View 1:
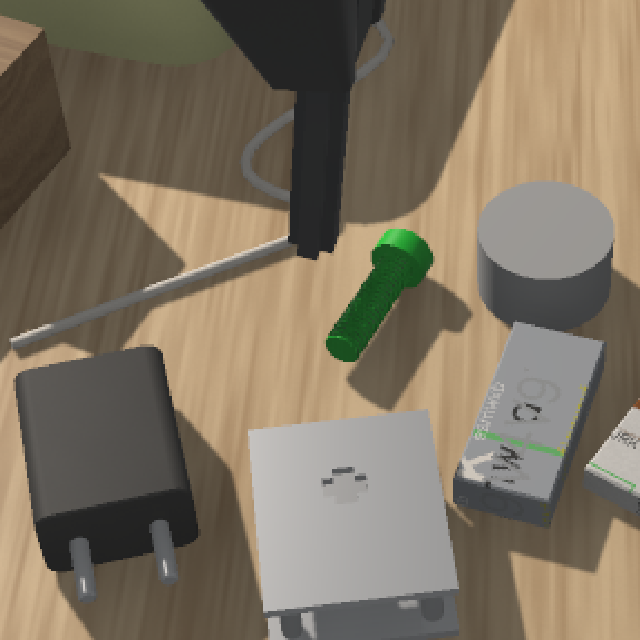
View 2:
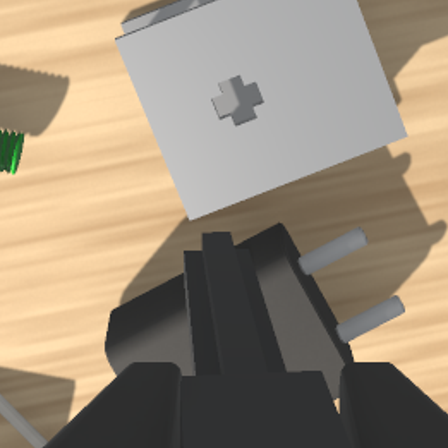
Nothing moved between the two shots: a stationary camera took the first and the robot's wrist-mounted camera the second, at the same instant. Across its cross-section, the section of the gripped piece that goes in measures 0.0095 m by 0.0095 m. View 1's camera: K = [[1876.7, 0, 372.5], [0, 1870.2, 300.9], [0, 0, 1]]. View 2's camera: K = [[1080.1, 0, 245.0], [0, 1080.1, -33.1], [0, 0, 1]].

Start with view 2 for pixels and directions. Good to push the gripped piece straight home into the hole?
Not yet. Tilt the gripped piece's back end 3 deg left and 7 deg away from the camera, pivoting on its tip. Turn it 21 deg counterclockwise, as seen from its back end. Shift the gripped piece 0.60 cm right and 0.36 cm towards the camera. Then slide it straight in.
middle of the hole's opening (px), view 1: (344, 485)
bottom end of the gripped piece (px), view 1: (312, 242)
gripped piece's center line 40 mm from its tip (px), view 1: (321, 108)
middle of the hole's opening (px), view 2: (237, 100)
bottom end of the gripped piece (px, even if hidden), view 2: (216, 263)
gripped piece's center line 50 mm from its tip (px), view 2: (243, 405)
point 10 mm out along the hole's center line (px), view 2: (239, 113)
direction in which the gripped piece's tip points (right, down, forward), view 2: [-0.08, -0.02, 1.00]
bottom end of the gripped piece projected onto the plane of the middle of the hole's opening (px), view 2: (211, 118)
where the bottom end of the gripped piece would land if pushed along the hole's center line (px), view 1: (334, 463)
